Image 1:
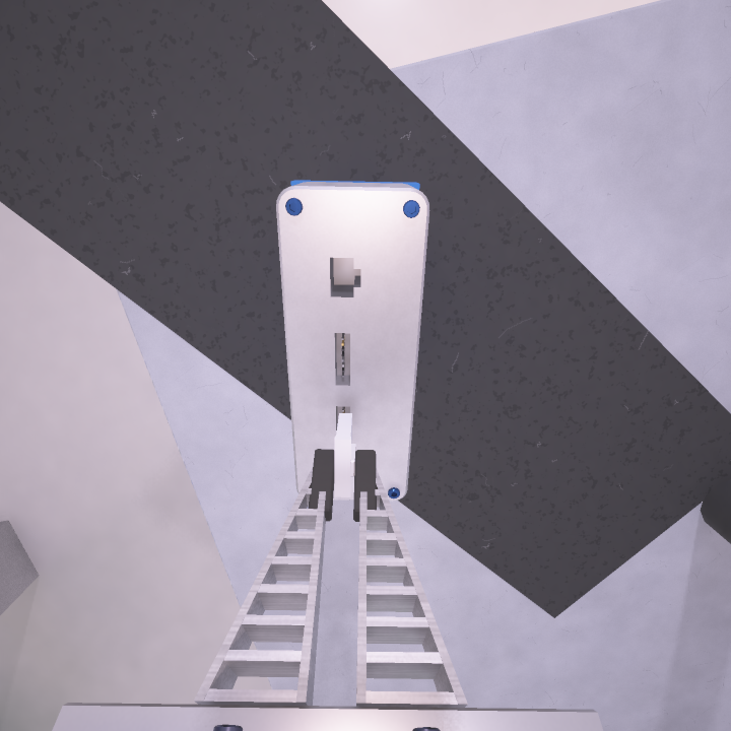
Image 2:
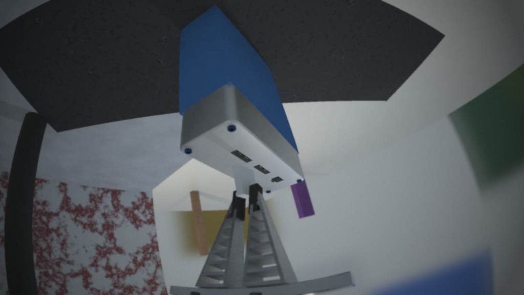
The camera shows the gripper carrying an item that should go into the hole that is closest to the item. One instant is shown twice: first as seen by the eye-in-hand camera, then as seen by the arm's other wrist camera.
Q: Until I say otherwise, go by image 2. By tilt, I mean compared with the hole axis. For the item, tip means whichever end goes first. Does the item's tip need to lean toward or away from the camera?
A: It needs to lean away from the camera.
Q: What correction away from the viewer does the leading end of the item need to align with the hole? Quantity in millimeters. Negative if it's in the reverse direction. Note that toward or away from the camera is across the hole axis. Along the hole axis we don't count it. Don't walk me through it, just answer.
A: -2
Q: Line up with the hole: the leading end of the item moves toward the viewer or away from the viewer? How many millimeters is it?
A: toward, 2 mm
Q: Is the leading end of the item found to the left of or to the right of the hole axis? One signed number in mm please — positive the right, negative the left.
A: 0
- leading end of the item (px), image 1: (345, 437)
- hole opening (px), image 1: (343, 429)
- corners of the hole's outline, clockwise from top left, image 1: (335, 406), (350, 406), (350, 450), (336, 450)
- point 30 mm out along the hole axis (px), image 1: (338, 485)
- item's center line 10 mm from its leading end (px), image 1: (344, 452)
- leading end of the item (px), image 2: (243, 168)
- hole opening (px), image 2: (241, 156)
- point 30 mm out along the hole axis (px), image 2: (247, 199)
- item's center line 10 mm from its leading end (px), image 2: (245, 182)
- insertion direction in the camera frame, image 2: [-0.14, -0.83, 0.53]
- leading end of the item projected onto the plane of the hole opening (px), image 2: (241, 158)
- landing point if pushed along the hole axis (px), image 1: (346, 425)
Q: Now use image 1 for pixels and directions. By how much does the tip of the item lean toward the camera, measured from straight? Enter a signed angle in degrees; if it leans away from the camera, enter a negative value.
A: -7°
